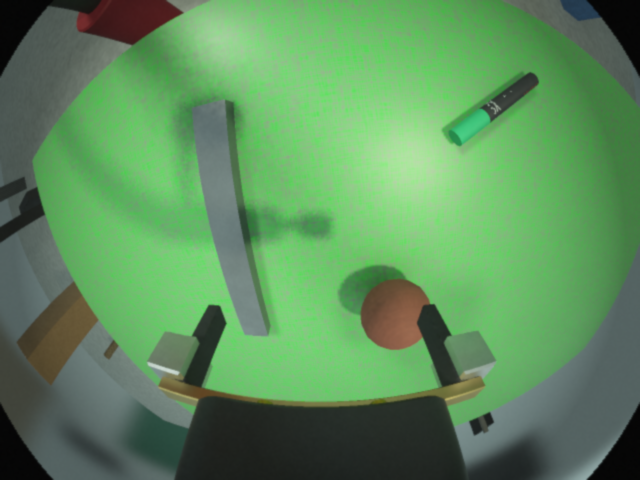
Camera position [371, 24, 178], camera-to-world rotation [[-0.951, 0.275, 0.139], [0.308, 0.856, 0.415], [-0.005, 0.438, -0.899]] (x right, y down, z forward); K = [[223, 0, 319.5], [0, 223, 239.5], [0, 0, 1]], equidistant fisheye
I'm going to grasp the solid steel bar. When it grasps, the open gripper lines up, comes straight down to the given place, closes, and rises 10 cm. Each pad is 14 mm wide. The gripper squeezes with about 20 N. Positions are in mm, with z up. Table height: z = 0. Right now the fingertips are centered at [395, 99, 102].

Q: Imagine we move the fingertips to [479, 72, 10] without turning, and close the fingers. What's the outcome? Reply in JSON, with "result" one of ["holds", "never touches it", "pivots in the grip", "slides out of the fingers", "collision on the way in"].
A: {"result": "holds"}
